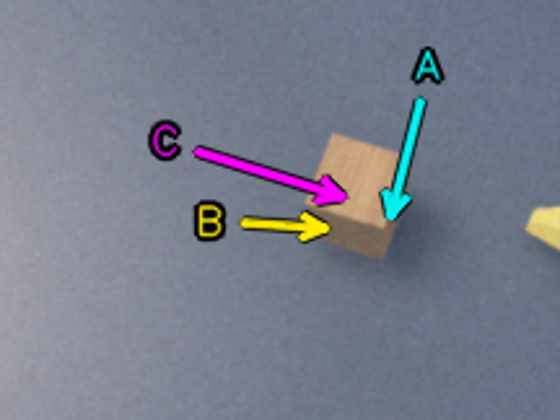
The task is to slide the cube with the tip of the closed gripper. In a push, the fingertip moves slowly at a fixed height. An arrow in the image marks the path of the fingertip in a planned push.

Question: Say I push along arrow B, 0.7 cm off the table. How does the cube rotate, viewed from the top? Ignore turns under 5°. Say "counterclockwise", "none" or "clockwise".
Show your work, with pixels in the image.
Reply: The push goes from (244, 223) to (324, 228).
In the image, it goes mostly right.
The center of mass is at (358, 197). Projected to the push's height, it's at (358, 205).
The push's line passes below the center of mass.
Pushing right, below the center of mass, turns it counterclockwise.
Answer: counterclockwise
